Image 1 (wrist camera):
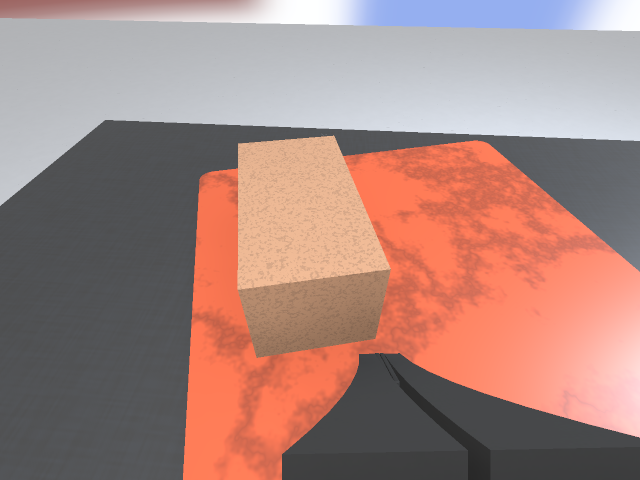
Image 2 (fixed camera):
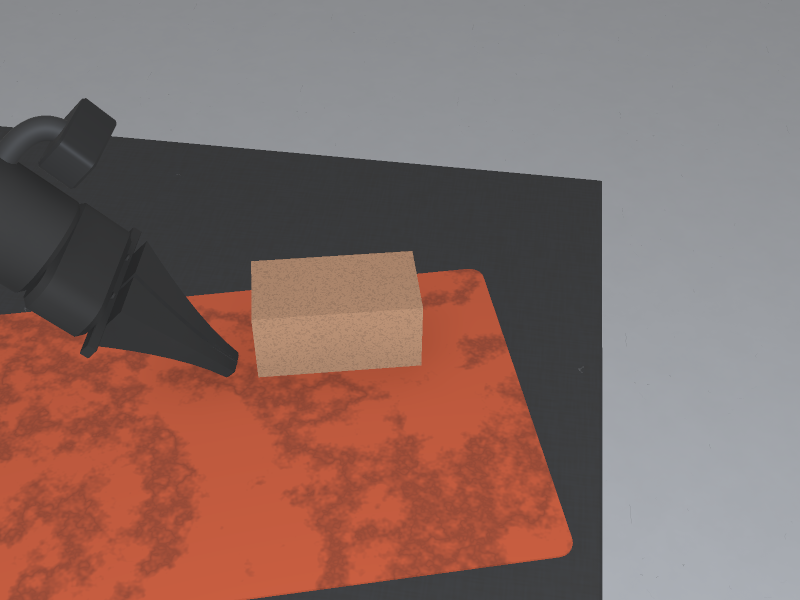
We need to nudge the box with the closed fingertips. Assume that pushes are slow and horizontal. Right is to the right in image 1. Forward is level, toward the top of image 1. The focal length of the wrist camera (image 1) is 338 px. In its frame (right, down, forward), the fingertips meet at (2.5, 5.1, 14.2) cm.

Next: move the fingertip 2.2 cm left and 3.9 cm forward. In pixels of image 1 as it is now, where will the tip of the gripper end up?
(325, 287)

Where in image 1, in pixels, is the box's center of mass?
(300, 232)

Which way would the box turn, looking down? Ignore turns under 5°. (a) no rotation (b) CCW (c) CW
a
